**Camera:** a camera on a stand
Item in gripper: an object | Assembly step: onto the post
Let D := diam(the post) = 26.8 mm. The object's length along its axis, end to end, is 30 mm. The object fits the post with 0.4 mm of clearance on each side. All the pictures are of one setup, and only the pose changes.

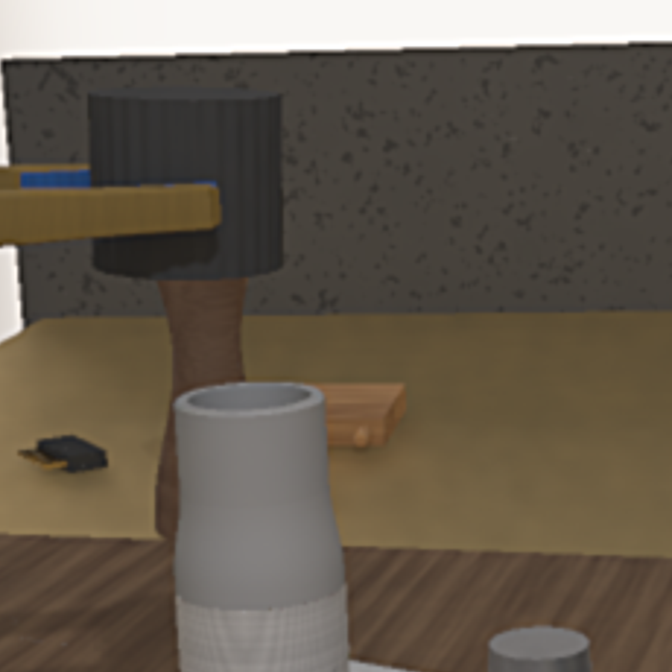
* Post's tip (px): (249, 396)
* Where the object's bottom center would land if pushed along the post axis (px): (197, 400)
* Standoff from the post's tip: 24 mm

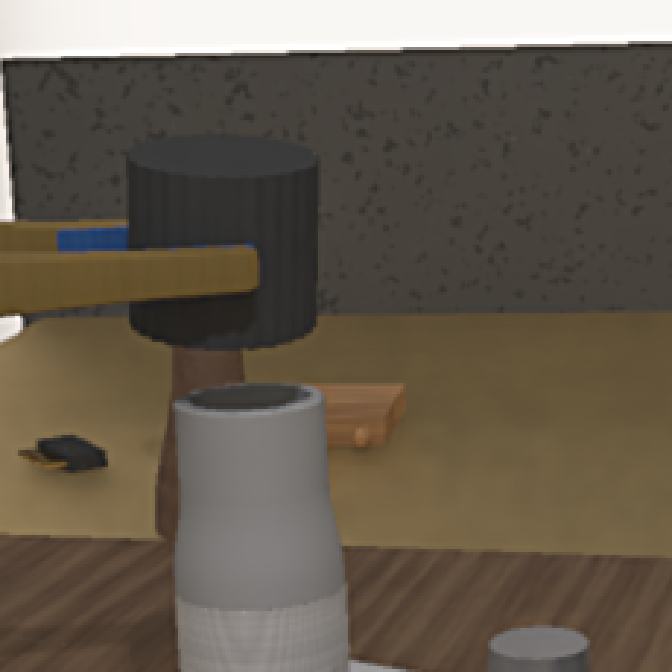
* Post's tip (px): (249, 396)
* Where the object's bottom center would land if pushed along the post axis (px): (227, 397)
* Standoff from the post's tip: 14 mm

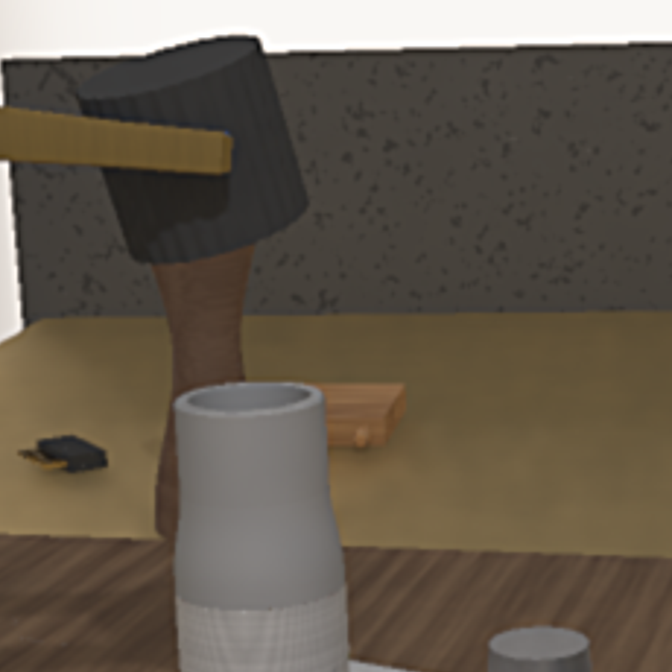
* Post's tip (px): (249, 396)
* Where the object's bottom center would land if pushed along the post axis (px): (229, 393)
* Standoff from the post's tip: 30 mm

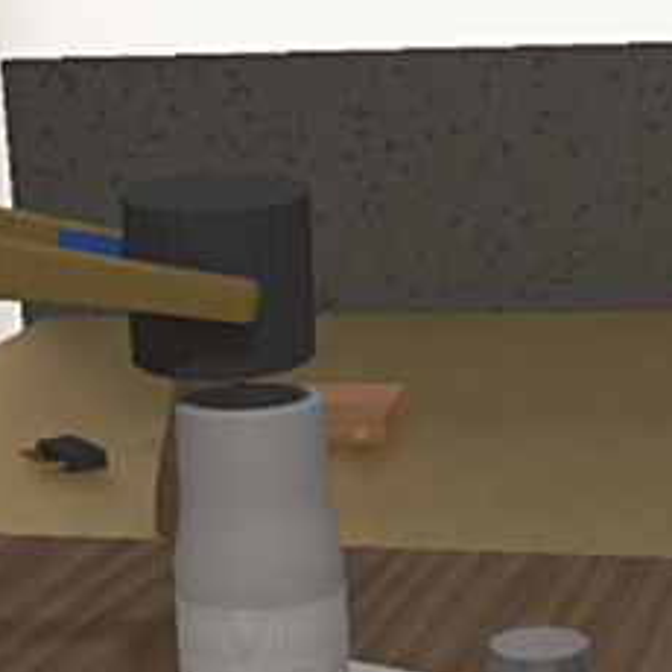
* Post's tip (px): (249, 396)
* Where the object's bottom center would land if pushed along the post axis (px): (226, 391)
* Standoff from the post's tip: 7 mm

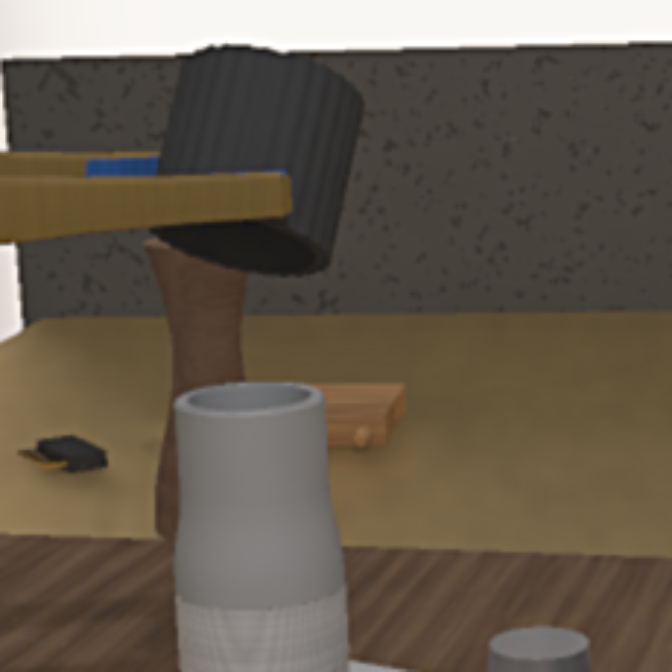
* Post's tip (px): (249, 396)
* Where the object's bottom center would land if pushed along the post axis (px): (247, 399)
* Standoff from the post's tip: 28 mm

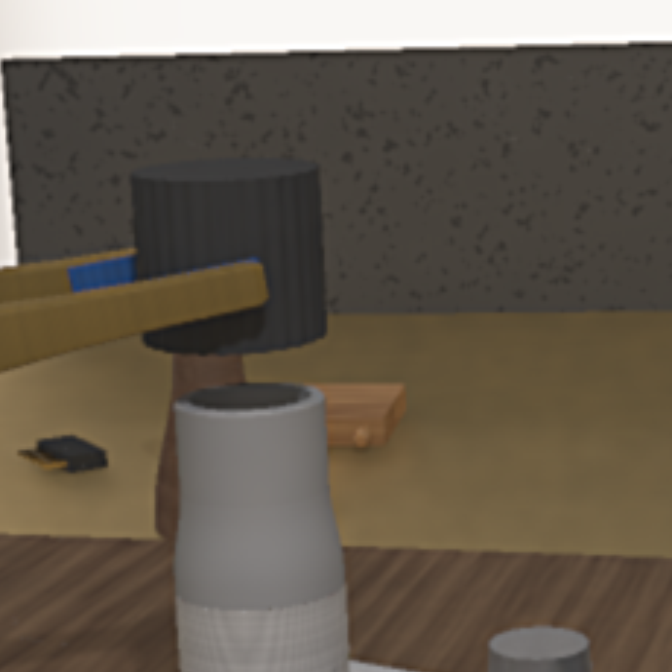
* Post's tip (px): (249, 396)
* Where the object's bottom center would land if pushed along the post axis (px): (238, 393)
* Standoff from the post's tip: 10 mm

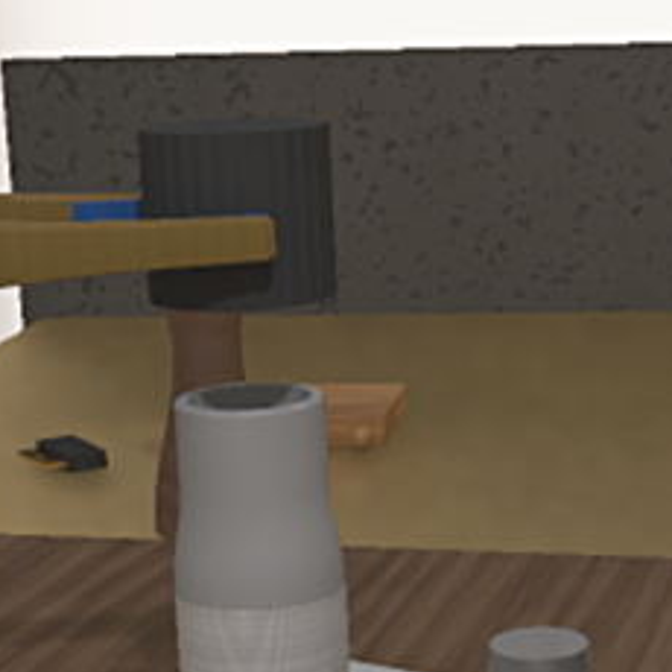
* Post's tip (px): (249, 396)
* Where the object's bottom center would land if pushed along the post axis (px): (249, 396)
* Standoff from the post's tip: 18 mm

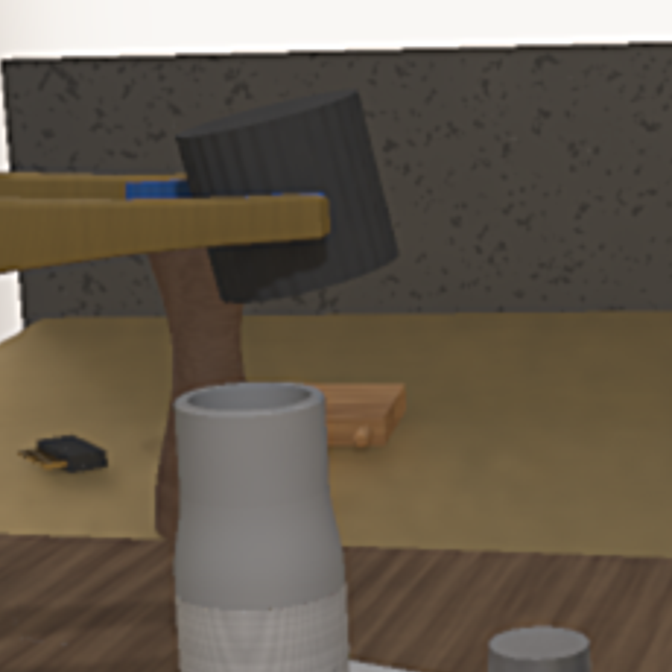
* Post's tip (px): (249, 396)
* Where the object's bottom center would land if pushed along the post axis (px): (315, 387)
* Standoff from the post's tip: 20 mm
